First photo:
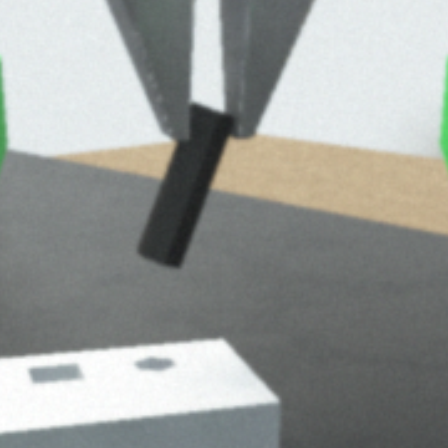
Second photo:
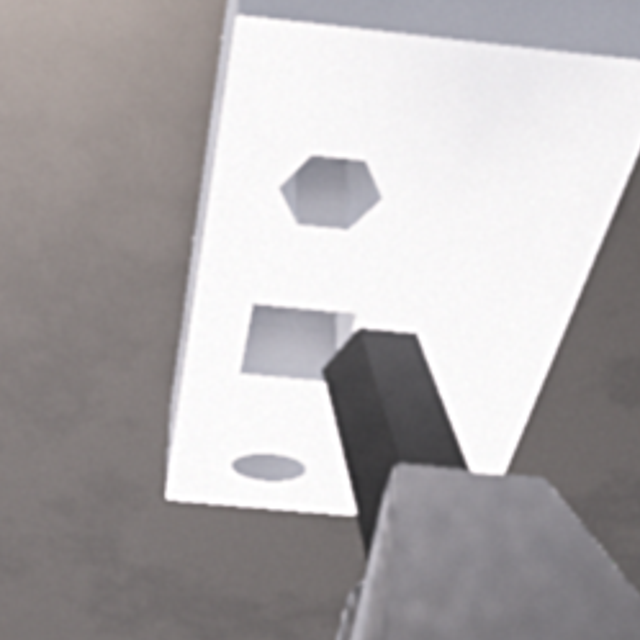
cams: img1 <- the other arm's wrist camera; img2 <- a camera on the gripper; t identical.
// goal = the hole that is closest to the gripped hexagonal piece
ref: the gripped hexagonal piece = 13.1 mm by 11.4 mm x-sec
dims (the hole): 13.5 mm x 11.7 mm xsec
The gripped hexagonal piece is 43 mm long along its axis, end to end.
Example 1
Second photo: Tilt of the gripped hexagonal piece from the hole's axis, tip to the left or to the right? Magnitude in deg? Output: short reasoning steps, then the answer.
Tip at (379, 375)
10 mm back along its center line: (392, 418)
If it were straight, that would be at (384, 444)
The difference has a component of 9.6 px to the right
At about 9.51 px/mm, that's 9.6 / 9.51 = 1.0 mm
Its rear end leans asin(1.0 / 10) = 6° that way, so its tip points to the left
Final answer: Left, 6°
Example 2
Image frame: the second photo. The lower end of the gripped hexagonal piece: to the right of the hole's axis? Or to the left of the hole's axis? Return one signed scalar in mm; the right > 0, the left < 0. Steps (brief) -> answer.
Tip at (379, 375), hole at (330, 193)
Gap along the axis ≈ 30.2 mm
Pushed straight in, it lands at (366, 197)
Its miss has a component of 35.1 px to the right
Scale that way ≈ 8.1 px/mm
Offset = 35.1 / 8.1 = 4.3 mm
Final answer: 4.3
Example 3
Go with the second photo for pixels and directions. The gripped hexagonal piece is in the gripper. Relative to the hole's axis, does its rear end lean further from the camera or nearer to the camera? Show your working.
If it were straight, the gripped hexagonal piece would be seen about 47° from end-on
It's seen about 28° from end-on
Its rear end leans 47 - 28 = 19° nearer to the camera, so its tip points further from the camera
Final answer: Nearer
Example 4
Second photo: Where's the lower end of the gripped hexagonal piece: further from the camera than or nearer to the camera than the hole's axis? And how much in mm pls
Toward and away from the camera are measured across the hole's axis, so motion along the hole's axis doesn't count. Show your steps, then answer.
The second photo: tip at (379, 375), hole at (330, 193)
The first photo: tip at (158, 259), hole at (154, 363)
Let g be the gap along the axis, d the offset away from the second photo's camera, and s the offset to the right in the second photo
s ≈ 4.3 mm
In the second photo it looks 20.2 mm out along the axis: 0.65 g + 0.76 d - 0.01 s = 20.2
In the first photo it looks 27.0 mm out along the axis: 0.94 g - 0.15 d - 0.3 s = 27.0
Solving: g = 30.2 mm, d = 0.8 mm
Final answer: Further, 0.8 mm
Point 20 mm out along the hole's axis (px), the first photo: (154, 292)
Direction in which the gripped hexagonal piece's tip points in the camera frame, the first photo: [-0.35, 0.94, 0.01]
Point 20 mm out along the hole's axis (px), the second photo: (336, 307)
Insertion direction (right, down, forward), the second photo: [0.02, -0.76, 0.65]
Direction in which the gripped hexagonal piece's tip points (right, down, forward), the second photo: [-0.05, -0.49, 0.87]
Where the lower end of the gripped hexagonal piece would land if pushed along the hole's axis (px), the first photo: (158, 369)
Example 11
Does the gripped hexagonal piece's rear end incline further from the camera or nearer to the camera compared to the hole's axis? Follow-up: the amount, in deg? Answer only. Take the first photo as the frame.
Further, 4°
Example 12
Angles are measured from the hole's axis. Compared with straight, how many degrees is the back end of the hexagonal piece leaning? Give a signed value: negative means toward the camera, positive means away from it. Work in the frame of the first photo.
+4°
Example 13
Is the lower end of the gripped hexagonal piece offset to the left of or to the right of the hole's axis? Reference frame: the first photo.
Right
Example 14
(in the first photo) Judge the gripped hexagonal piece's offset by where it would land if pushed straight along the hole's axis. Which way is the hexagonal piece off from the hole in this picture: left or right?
right
